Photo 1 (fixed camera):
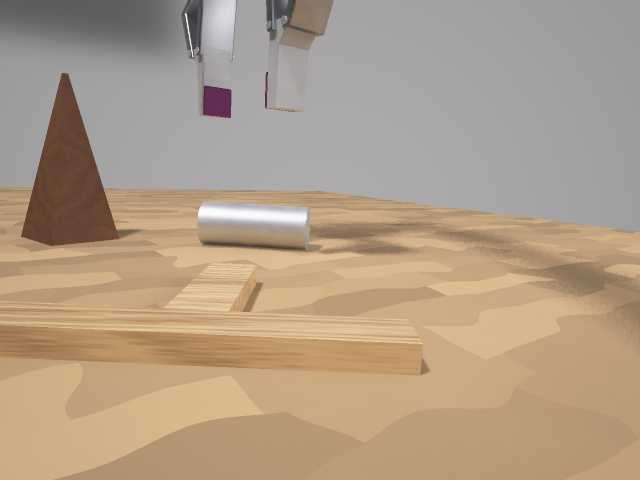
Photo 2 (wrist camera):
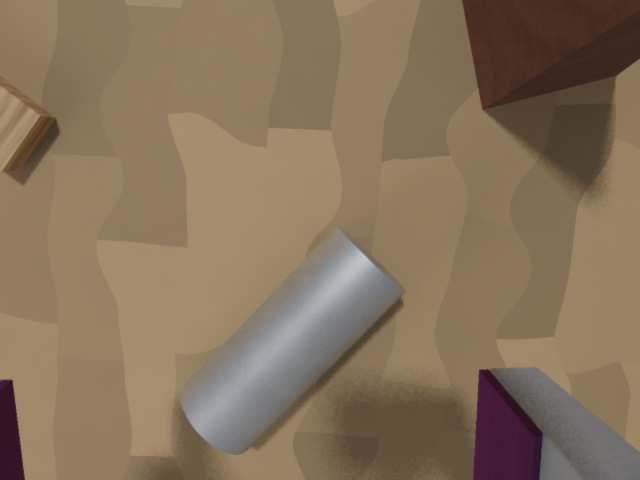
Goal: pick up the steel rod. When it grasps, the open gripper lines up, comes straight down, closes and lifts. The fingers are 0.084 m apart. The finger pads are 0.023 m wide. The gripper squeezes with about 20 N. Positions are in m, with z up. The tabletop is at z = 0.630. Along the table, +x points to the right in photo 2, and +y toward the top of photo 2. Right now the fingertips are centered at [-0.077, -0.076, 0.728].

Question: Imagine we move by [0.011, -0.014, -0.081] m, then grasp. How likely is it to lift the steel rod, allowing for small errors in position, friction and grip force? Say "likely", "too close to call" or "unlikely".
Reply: too close to call

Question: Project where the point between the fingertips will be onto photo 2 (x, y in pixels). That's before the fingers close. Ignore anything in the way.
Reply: [308, 338]

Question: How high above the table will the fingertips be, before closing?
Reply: 0.017 m

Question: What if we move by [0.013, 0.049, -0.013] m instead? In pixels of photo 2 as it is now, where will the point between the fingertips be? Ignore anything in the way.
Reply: [321, 161]

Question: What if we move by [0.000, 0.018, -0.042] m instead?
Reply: [266, 278]

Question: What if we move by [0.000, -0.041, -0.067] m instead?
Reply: [274, 432]

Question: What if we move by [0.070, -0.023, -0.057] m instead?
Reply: [496, 392]

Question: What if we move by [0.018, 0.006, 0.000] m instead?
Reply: [351, 397]
